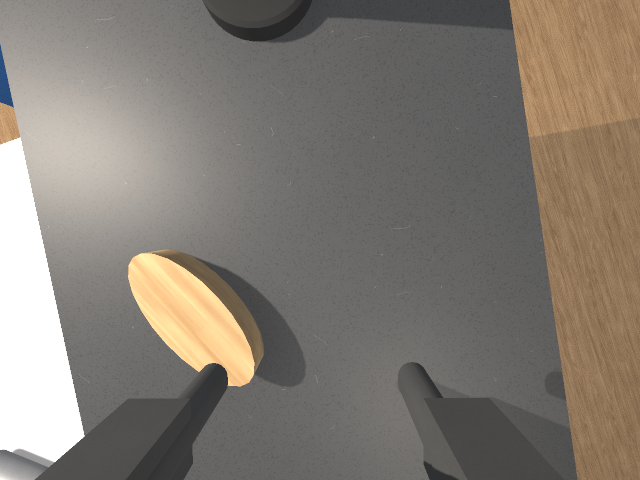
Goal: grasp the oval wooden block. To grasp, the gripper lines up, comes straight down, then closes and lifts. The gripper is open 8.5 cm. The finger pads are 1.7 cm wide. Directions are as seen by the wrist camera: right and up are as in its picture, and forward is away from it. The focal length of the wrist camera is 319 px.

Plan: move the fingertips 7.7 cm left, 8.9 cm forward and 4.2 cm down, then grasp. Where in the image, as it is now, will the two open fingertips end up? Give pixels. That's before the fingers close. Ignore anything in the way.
(163, 383) and (270, 382)

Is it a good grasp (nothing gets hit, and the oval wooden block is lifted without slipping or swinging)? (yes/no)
no

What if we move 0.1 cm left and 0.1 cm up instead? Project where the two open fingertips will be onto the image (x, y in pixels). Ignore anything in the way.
(225, 377) and (395, 376)

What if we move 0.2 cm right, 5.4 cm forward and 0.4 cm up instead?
(254, 338) and (381, 338)

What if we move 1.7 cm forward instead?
(236, 366) and (390, 365)

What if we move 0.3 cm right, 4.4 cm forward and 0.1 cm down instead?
(251, 351) and (385, 350)
